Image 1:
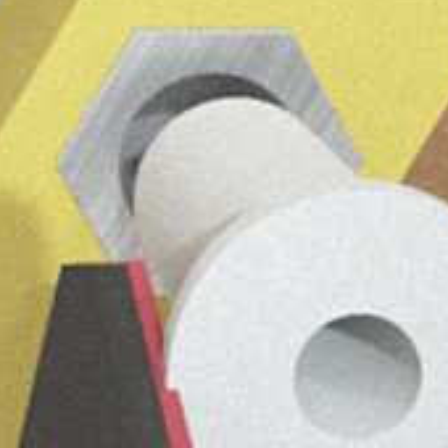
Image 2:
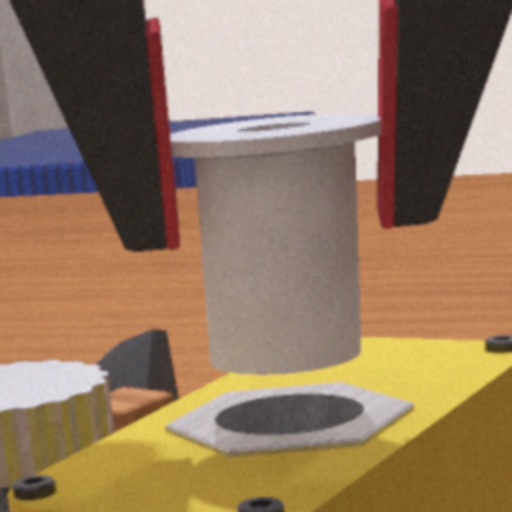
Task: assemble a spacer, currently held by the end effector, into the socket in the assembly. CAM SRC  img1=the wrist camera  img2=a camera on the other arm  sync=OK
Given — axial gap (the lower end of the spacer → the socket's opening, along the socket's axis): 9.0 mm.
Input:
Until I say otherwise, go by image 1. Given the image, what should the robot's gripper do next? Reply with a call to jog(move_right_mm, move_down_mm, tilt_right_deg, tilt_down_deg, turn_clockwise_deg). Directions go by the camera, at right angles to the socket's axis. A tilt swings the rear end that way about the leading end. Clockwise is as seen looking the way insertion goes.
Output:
jog(0.0, 0.0, 0, 0, 0)
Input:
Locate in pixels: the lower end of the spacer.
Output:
(234,197)
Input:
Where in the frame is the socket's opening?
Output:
(211,165)
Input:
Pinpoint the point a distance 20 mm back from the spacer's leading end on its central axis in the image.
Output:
(299,291)
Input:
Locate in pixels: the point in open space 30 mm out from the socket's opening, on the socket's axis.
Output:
(302,298)
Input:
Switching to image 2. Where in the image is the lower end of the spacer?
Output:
(285,355)
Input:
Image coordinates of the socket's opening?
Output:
(288,413)
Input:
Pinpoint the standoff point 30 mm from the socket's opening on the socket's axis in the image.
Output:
(277,213)
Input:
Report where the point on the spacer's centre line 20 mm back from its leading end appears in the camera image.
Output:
(278,220)
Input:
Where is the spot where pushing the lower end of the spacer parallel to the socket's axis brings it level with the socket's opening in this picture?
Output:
(288,413)
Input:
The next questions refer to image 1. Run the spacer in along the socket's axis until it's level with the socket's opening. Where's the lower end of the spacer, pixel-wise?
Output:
(211,164)
